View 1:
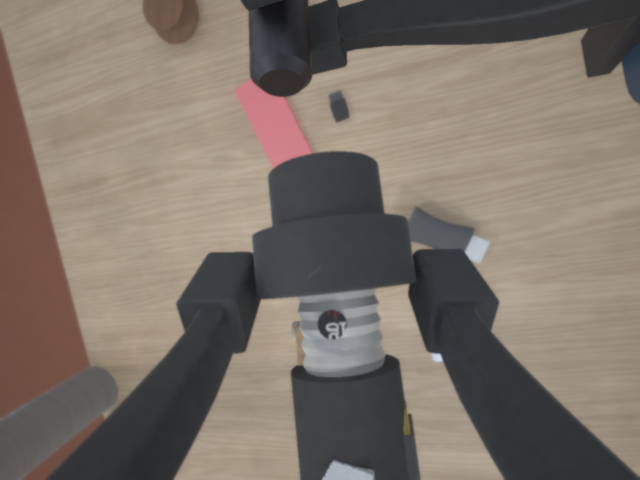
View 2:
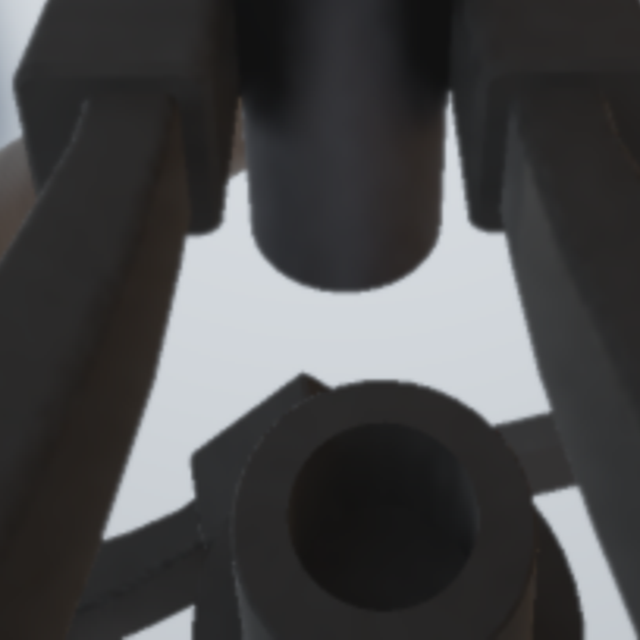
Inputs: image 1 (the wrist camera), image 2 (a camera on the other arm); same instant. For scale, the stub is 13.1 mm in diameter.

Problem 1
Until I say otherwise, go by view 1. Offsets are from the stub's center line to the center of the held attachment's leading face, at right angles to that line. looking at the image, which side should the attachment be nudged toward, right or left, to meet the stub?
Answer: left
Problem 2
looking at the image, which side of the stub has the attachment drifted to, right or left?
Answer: right
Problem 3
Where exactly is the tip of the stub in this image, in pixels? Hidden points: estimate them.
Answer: (281, 84)
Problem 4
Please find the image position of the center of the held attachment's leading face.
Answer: (322, 173)
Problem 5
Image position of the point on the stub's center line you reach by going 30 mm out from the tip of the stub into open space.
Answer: (287, 224)
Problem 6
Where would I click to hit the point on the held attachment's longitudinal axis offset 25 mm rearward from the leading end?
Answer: (337, 298)
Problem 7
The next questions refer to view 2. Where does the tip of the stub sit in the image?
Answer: (346, 234)
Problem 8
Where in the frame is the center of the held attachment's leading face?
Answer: (382, 509)
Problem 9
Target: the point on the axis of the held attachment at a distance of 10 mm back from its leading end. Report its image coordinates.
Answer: (385, 592)
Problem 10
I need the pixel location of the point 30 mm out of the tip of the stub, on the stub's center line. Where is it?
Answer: (349, 493)
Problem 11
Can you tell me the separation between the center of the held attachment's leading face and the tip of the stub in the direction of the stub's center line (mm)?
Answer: 20
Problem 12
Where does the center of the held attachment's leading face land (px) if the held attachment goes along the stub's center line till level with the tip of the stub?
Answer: (385, 322)
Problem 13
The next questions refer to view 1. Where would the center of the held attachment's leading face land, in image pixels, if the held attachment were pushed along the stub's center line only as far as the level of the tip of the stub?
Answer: (317, 82)
